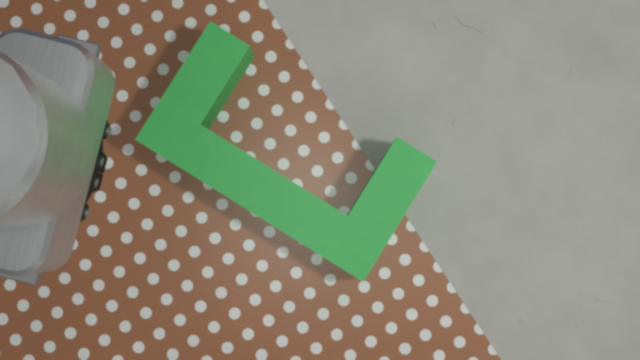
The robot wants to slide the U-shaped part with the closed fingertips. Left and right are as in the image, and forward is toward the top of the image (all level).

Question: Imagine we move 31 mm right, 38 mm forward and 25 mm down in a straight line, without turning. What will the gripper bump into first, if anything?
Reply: Nothing
